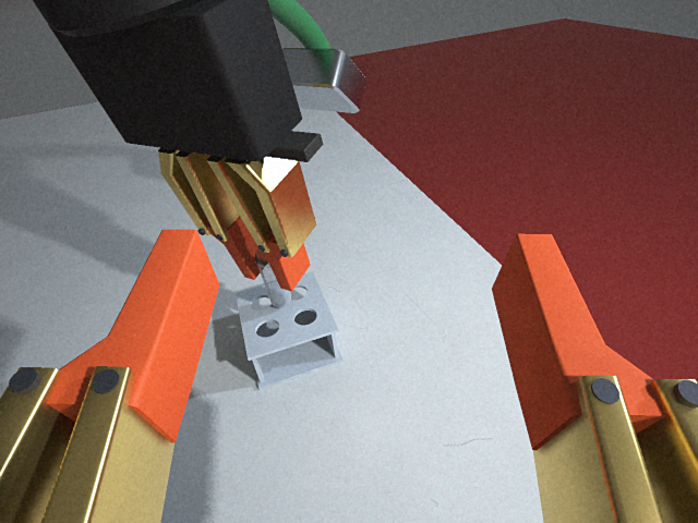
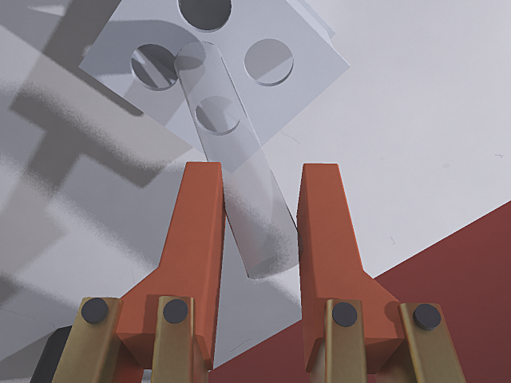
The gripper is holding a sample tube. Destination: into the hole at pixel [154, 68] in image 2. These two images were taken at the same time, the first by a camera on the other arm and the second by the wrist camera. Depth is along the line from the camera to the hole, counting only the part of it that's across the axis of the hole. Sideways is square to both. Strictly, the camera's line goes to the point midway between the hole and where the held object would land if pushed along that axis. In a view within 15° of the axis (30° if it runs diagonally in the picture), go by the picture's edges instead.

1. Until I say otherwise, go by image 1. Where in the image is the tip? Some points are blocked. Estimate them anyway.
[280, 297]

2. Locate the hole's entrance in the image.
[261, 302]

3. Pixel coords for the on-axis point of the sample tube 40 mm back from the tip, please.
[275, 278]

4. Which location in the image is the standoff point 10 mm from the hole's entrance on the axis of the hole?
[258, 293]

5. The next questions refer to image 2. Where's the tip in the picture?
[197, 59]

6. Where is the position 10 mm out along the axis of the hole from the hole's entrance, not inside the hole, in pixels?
[149, 80]

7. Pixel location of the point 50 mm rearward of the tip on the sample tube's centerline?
[244, 180]

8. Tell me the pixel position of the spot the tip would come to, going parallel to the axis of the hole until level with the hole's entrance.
[199, 52]

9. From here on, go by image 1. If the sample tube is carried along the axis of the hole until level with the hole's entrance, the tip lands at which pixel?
[282, 303]

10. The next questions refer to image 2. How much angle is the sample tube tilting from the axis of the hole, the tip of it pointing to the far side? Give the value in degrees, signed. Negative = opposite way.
-10

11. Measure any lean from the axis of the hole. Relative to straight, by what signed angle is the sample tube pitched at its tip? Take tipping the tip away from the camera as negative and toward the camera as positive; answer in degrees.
+10°

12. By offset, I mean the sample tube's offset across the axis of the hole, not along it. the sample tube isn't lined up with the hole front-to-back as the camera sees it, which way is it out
forward, toward the camera
